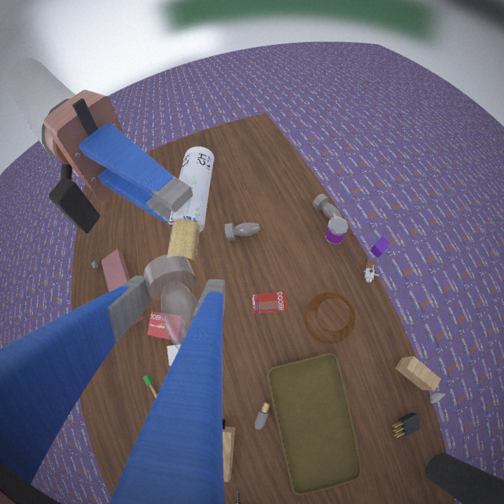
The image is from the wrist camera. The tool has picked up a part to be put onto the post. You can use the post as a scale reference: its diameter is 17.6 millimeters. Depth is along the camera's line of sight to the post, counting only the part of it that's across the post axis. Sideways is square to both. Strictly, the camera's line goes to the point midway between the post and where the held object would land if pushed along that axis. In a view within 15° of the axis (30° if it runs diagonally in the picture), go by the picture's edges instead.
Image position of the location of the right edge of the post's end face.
(195, 264)
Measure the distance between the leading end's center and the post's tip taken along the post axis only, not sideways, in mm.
7 mm
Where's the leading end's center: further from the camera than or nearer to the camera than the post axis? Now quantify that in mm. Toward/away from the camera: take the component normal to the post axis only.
nearer, 2 mm
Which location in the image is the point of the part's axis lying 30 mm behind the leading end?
(182, 316)
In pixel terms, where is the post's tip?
(181, 262)
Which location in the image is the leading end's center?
(166, 269)
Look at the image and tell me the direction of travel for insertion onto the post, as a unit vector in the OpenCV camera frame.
[0.01, -0.91, 0.41]
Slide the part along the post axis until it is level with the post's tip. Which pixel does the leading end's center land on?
(168, 259)
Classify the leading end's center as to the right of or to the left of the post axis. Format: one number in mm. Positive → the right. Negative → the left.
-8
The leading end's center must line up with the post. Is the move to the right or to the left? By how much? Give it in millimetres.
right, 8 mm
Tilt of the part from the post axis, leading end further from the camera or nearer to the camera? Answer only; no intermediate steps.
further
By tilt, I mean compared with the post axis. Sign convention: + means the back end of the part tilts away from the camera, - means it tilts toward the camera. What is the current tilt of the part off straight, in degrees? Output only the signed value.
-19.9
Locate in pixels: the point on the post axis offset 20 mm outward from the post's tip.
(177, 295)
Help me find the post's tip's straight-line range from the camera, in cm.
13.9 cm
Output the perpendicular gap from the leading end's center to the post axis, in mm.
8 mm
